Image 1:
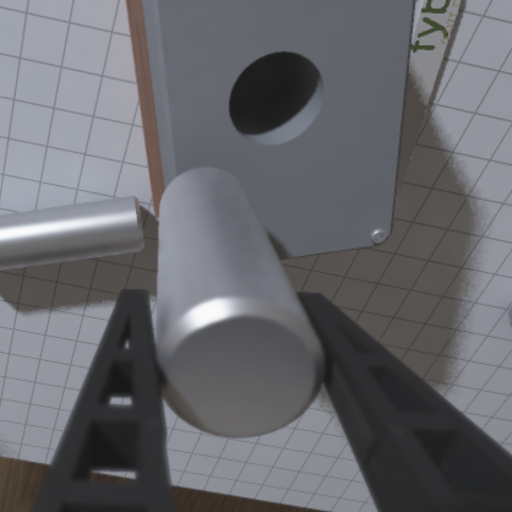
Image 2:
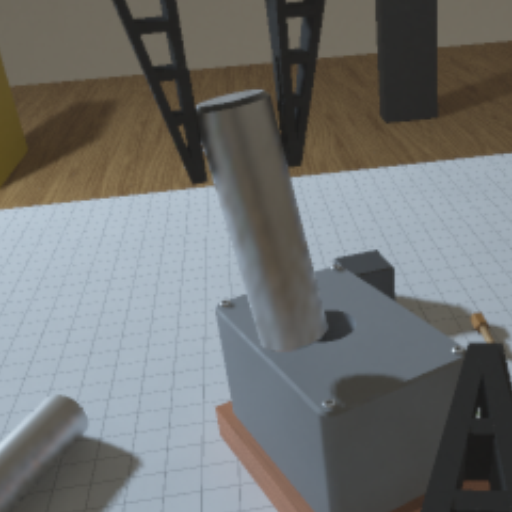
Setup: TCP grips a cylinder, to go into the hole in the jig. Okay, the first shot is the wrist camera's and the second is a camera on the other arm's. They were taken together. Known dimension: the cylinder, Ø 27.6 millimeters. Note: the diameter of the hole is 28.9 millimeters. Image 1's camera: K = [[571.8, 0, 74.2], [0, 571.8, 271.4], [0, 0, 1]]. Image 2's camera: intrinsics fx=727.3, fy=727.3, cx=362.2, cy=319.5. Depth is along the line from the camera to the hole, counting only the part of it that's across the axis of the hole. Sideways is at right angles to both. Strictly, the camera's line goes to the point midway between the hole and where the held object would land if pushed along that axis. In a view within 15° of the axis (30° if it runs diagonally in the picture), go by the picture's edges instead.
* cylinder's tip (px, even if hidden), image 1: (203, 208)
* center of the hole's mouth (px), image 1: (275, 100)
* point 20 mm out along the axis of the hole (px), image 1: (294, 118)
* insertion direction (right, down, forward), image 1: [0.04, -0.52, 0.85]
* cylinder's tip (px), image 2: (295, 337)
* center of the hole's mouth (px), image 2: (324, 325)
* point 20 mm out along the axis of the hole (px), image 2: (320, 286)
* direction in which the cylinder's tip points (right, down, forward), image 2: [0.20, 0.89, 0.41]
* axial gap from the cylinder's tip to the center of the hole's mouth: 15.9 mm
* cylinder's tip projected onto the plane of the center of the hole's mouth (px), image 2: (299, 370)
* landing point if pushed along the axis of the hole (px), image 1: (196, 188)
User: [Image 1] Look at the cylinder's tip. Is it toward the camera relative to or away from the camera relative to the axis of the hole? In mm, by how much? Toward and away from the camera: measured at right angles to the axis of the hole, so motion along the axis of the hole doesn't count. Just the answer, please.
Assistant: 11.8 mm away
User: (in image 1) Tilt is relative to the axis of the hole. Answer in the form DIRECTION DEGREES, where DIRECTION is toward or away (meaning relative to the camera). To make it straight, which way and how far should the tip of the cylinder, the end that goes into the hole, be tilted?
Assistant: toward 10
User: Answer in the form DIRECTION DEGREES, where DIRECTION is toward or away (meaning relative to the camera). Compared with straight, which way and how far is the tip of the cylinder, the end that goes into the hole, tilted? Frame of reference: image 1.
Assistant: away 10
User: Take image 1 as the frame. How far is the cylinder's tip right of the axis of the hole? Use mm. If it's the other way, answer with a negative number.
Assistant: -35.0
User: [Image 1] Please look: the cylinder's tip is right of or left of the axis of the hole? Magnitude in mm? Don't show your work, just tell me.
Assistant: 35.0 mm left
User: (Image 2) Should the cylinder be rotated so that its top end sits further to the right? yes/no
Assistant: yes
